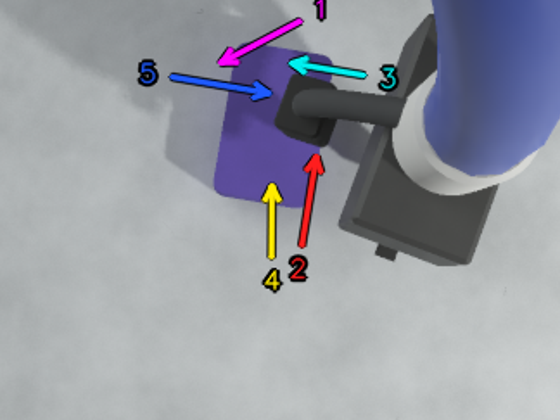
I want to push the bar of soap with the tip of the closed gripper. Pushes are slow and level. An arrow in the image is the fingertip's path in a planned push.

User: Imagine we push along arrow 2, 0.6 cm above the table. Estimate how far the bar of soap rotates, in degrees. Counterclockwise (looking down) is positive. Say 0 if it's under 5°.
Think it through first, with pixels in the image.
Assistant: The push goes from (301, 245) to (316, 157).
In the image, it goes mostly up.
The center of mass is at (272, 126).
The push's line passes right of the center of mass.
Pushing up, right of the center of mass, turns it counterclockwise.
Answer: 26
